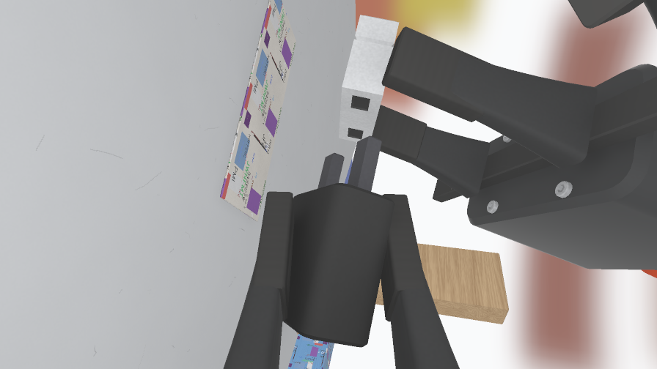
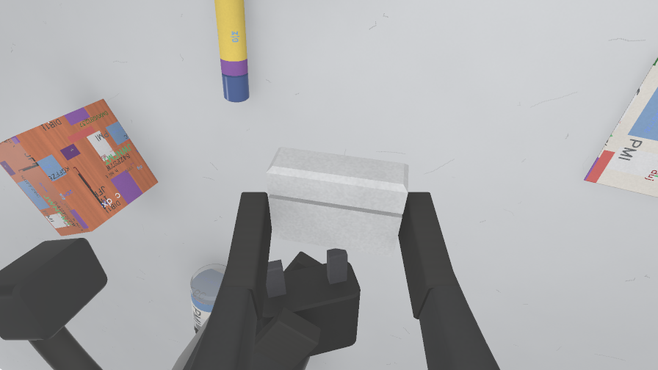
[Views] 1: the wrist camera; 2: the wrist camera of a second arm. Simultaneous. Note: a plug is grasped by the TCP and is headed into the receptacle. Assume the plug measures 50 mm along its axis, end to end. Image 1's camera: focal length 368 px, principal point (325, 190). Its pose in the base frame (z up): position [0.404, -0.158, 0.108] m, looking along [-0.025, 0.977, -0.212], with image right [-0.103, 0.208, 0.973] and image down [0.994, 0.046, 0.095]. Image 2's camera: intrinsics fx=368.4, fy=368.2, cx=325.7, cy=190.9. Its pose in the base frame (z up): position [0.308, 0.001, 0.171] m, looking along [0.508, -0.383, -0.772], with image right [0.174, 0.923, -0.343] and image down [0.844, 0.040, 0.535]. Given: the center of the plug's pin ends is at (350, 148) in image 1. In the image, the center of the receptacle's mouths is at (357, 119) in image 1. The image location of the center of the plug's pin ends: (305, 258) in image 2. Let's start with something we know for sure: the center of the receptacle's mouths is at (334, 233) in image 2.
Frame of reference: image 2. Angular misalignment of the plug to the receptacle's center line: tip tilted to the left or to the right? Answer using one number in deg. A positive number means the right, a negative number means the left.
-3
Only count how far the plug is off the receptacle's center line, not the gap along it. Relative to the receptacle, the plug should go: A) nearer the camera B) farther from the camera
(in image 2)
A
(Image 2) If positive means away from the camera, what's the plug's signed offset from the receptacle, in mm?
+1 mm
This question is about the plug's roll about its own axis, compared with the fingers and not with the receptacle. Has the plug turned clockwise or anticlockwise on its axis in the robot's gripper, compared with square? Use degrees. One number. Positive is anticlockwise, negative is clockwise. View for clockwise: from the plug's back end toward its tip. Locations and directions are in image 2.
-22
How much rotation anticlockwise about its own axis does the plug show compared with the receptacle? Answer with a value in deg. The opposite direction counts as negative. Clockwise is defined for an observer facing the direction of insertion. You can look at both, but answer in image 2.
-25
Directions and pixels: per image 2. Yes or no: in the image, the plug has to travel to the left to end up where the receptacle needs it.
No
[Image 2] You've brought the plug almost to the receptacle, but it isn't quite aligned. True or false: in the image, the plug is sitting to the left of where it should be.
True
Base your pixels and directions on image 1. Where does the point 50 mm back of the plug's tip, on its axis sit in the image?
(310, 323)
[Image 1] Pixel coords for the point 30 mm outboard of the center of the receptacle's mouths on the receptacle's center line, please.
(336, 207)
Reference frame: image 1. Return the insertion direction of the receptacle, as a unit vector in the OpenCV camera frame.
[0.23, -0.94, 0.25]
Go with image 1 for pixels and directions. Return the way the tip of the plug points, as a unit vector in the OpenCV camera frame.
[0.23, -0.95, 0.21]
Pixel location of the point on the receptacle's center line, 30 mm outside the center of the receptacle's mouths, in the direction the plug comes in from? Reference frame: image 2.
(330, 290)
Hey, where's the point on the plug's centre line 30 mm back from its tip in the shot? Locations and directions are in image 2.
(308, 308)
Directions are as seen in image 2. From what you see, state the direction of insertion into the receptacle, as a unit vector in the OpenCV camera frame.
[0.03, -0.76, -0.65]
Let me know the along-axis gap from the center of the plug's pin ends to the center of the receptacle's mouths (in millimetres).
14 mm
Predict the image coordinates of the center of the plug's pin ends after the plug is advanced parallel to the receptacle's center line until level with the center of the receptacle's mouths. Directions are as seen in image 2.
(305, 229)
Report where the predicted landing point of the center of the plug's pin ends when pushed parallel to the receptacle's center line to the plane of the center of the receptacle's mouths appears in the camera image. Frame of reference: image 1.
(360, 106)
